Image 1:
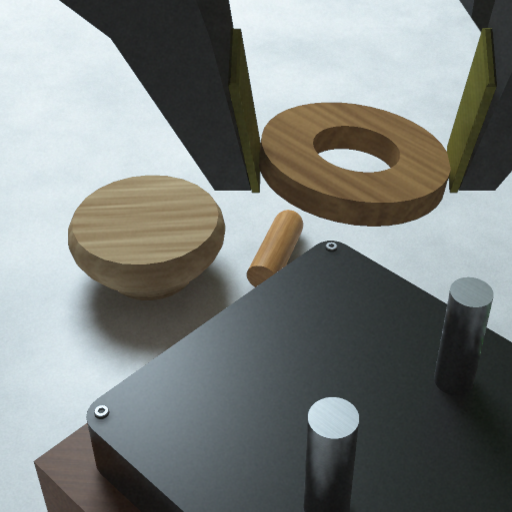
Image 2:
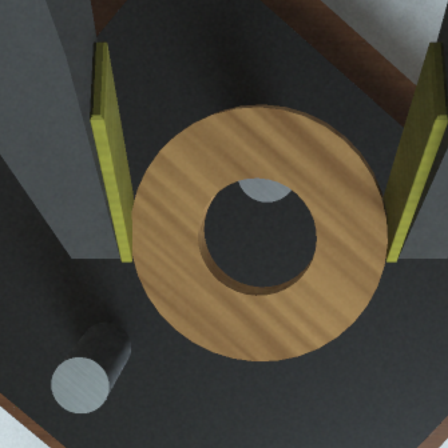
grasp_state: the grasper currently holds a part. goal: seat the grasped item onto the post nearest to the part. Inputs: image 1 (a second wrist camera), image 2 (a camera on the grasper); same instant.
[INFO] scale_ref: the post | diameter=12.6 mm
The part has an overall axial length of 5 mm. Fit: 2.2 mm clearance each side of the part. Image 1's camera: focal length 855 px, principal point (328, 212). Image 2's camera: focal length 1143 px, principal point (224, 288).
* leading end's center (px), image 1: (352, 171)
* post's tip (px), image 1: (333, 417)
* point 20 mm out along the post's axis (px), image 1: (337, 362)
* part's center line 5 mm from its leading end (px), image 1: (356, 150)
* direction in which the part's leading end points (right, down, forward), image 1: [-0.15, 0.81, 0.56]
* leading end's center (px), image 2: (261, 230)
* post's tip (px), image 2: (267, 172)
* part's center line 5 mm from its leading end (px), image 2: (257, 237)
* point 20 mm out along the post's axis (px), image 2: (266, 179)
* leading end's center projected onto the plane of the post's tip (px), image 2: (265, 190)
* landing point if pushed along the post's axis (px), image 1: (334, 405)

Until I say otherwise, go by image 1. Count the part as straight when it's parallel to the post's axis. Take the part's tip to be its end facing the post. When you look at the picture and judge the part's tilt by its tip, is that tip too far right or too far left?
The tip is too far left.

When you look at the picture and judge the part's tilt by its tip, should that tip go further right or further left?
The tip should go further right.

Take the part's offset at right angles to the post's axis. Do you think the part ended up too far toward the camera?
No

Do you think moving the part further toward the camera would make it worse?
No

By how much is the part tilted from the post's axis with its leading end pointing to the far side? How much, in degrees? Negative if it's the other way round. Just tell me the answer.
-3.9
